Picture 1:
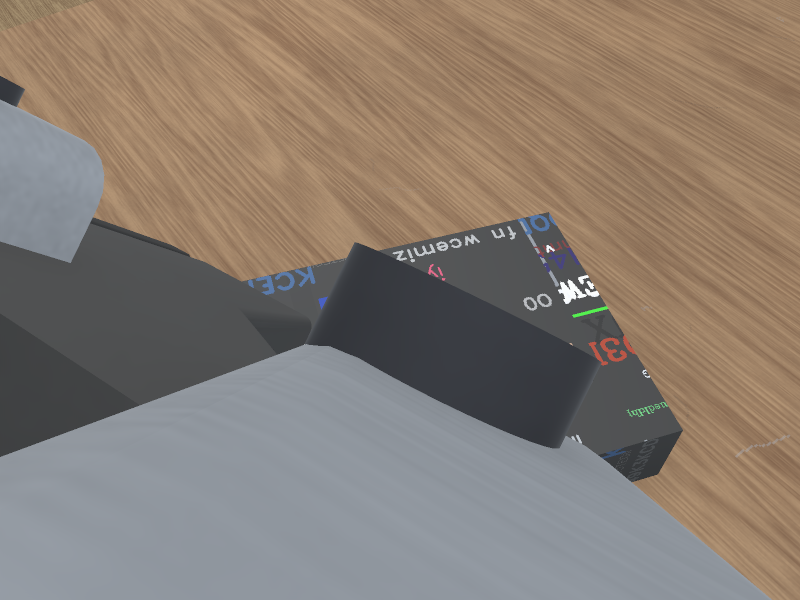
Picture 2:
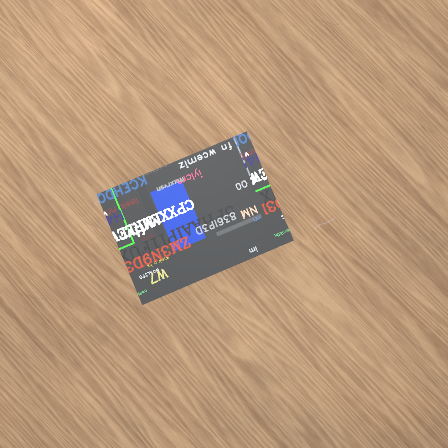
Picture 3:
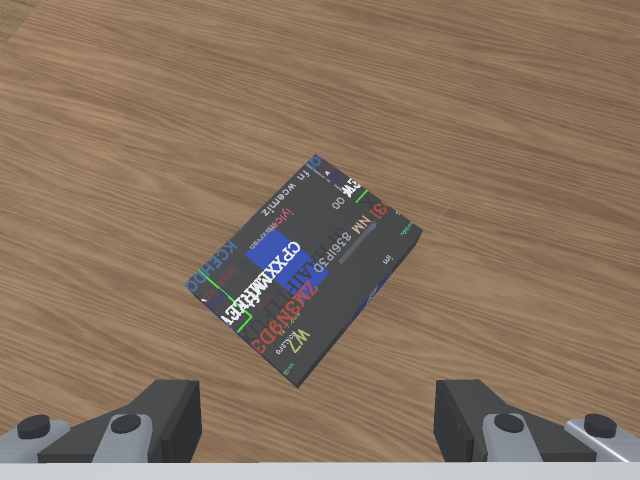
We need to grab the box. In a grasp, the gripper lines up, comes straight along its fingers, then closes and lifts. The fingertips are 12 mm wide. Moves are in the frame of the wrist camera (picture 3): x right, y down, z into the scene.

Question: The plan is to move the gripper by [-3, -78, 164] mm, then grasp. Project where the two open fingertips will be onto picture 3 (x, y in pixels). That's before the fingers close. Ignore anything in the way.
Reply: [270, 163] and [356, 163]

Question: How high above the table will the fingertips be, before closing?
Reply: 21 mm

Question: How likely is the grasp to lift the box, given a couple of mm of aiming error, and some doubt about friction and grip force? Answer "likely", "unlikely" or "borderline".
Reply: unlikely

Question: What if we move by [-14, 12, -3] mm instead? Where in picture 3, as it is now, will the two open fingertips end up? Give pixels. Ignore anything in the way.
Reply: [126, 471] and [367, 470]

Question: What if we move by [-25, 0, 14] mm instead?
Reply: [111, 385] and [315, 385]

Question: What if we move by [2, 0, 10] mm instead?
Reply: [220, 391] and [432, 390]
